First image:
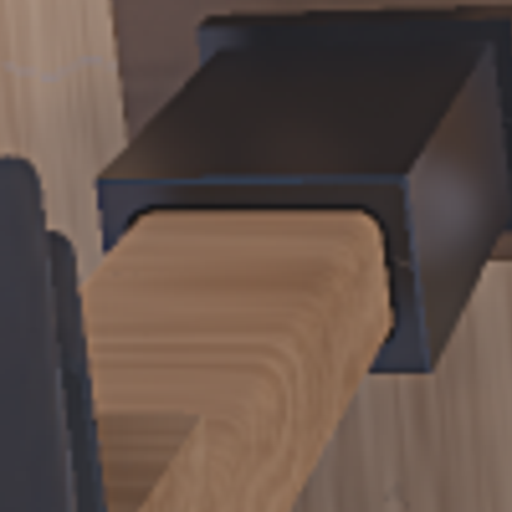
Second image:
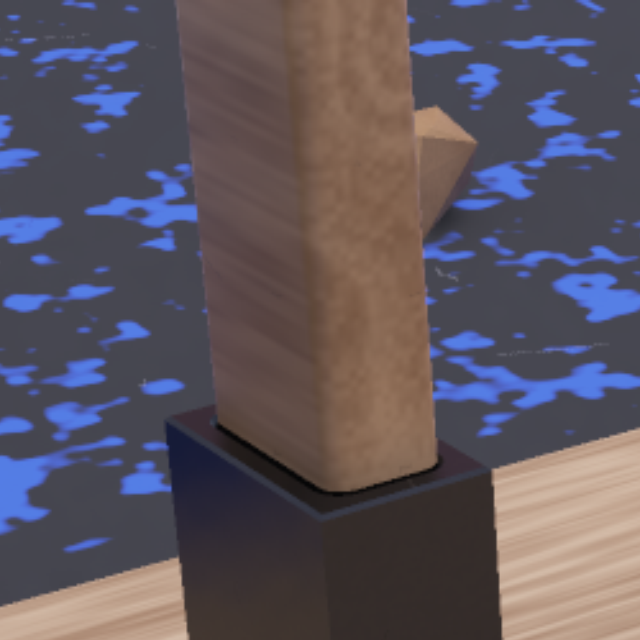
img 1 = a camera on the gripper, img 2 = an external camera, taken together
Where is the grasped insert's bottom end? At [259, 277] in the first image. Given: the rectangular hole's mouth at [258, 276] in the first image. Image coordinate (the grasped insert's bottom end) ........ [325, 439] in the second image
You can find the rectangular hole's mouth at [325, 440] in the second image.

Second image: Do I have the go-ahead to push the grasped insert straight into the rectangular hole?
Yes. It's lined up and straight, so slide it straight in.

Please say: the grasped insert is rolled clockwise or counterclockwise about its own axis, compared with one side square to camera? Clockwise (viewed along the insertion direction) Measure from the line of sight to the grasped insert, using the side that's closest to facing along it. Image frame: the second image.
counterclockwise

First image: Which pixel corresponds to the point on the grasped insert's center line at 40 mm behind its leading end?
[116, 481]

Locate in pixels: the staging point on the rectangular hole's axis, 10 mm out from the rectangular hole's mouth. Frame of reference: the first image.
[227, 321]

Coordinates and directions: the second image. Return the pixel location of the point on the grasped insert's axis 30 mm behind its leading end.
[297, 95]

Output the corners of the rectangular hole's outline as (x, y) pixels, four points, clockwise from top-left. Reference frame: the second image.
[205, 417], [319, 386], [449, 464], [331, 498]

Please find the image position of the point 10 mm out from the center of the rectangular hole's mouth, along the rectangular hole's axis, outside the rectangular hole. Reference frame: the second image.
[316, 330]

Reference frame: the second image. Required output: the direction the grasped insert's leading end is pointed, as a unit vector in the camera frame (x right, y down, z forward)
[-0.01, 0.88, 0.47]

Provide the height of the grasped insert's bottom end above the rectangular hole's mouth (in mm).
0.2 mm

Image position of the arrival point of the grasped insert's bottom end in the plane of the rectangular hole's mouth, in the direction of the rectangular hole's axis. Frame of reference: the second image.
[326, 441]

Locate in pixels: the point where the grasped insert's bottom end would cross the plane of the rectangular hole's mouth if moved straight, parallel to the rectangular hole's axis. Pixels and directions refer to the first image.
[260, 276]
